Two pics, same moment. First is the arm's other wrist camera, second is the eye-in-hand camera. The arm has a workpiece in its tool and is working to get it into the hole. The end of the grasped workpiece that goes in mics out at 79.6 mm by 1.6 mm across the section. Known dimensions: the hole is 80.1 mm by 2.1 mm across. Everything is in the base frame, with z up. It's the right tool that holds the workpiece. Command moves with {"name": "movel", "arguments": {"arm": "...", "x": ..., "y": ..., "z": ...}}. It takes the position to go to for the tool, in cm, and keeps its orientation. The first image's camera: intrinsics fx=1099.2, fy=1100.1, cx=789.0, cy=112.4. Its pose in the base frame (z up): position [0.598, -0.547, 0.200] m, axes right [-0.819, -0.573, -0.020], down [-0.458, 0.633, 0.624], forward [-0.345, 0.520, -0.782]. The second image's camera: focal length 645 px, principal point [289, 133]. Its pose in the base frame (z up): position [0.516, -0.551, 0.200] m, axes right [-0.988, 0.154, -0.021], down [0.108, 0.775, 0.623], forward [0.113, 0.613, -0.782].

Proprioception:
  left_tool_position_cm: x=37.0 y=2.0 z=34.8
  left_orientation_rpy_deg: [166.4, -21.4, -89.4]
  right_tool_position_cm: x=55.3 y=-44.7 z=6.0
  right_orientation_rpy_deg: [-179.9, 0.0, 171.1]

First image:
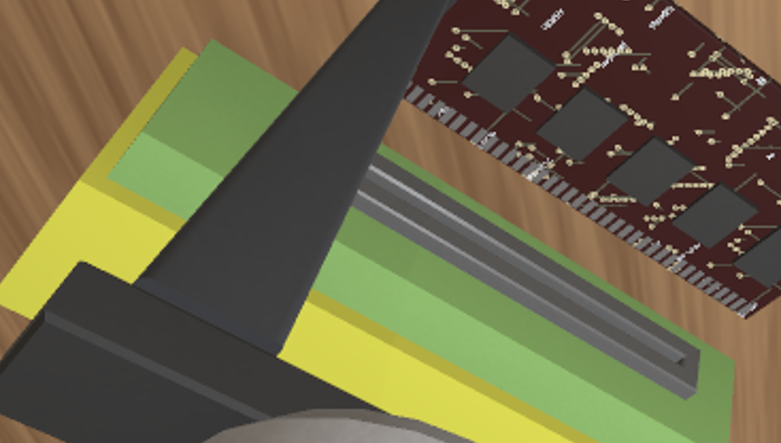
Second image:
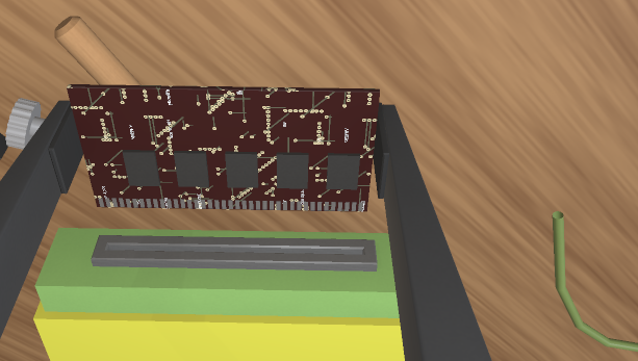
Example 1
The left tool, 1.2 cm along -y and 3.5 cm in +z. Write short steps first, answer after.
Now at x=37.0 y=2.0 z=34.8
Move by x=0.0 y=-1.2 z=3.5
x: 37.0 + 0.0 = 37.0
y: 2.0 - 1.2 = 0.8
z: 34.8 + 3.5 = 38.3
Answer: {"name": "movel", "arguments": {"arm": "left", "x": 37.0, "y": 0.8, "z": 38.3}}
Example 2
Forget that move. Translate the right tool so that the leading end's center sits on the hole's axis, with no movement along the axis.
{"name": "movel", "arguments": {"arm": "right", "x": 55.3, "y": -44.7, "z": 6.0}}
